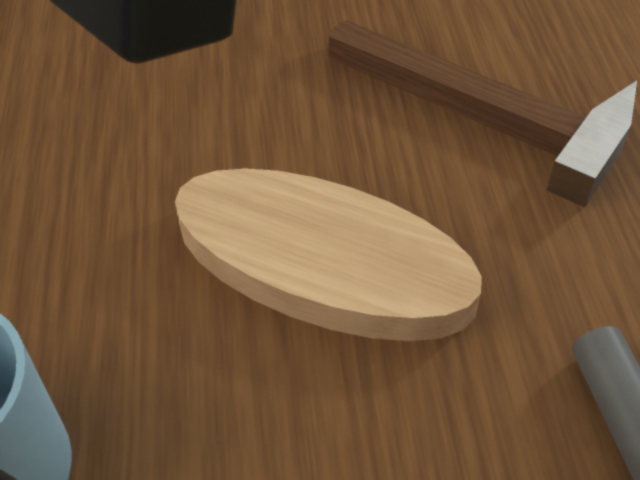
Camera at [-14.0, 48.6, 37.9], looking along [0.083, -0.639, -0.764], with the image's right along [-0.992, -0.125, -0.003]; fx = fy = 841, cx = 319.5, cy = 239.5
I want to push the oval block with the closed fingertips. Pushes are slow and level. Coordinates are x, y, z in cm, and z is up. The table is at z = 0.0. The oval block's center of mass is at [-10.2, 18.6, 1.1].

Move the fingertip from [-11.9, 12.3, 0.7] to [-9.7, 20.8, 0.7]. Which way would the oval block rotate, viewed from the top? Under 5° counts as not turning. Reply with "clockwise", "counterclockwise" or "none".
none
